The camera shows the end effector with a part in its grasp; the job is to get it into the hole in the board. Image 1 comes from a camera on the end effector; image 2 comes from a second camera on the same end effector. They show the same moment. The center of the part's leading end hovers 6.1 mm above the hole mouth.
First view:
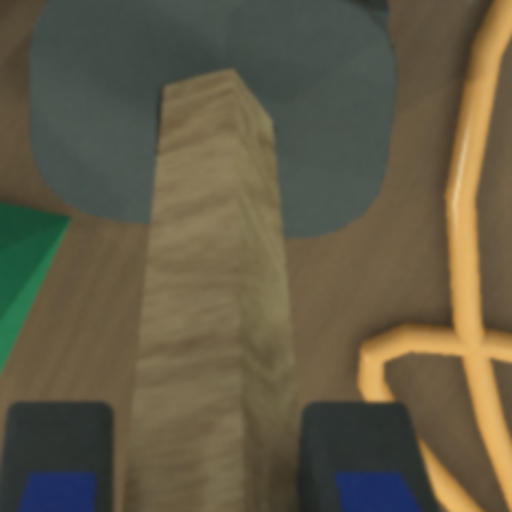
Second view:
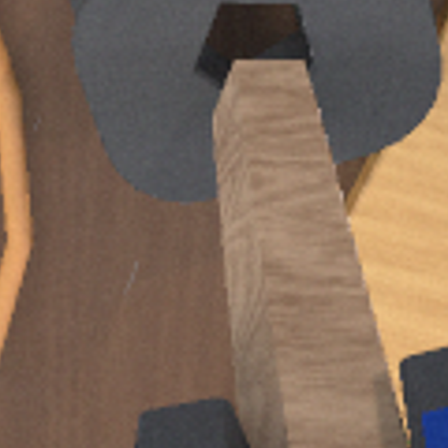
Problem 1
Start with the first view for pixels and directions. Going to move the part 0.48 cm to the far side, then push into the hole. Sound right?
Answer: No. Tilt the part's rear end 3.0° left, pivoting on its tip. Then make that move, and slide it straight in.
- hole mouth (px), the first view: (210, 124)
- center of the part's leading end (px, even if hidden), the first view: (212, 116)
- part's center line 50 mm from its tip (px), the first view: (209, 351)
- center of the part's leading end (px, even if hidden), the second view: (266, 99)
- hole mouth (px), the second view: (256, 53)
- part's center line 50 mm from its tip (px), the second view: (307, 317)
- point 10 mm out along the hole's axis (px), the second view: (265, 81)
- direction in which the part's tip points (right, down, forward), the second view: [-0.08, -0.35, 0.93]
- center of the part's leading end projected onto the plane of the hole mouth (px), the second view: (261, 82)
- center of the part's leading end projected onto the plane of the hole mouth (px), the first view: (214, 96)

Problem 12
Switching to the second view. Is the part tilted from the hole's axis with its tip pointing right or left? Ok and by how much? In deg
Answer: right, 3.1°
